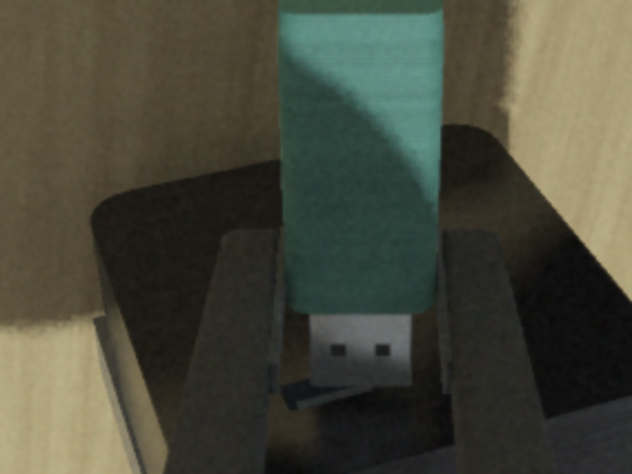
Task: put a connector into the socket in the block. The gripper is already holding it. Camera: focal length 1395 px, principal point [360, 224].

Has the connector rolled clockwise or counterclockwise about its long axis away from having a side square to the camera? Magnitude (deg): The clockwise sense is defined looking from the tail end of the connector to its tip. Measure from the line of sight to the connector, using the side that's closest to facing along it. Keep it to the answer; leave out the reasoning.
0°

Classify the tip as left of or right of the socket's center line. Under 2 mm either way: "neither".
right

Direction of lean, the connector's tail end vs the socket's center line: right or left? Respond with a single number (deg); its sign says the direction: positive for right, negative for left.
+1

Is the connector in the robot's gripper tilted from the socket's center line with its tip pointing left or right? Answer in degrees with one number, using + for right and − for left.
-1

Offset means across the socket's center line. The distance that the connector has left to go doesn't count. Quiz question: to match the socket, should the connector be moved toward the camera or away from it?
Away from it

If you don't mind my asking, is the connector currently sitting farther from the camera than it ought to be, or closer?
closer

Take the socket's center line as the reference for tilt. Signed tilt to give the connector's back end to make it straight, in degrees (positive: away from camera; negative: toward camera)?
-3°

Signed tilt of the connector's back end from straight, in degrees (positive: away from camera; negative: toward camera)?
+3°

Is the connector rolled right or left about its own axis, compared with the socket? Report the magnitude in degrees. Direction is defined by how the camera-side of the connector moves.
20° left

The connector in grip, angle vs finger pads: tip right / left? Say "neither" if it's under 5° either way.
neither

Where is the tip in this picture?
[360, 375]

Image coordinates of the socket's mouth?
[331, 386]

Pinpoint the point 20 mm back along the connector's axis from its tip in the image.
[360, 238]

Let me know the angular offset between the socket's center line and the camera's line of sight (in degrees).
48

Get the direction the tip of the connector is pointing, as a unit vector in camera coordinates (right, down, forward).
[0.00, 0.84, 0.54]

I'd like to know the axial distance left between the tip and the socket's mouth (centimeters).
0.22

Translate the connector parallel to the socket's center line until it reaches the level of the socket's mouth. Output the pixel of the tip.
[360, 389]

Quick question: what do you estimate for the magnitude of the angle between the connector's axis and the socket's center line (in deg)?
3
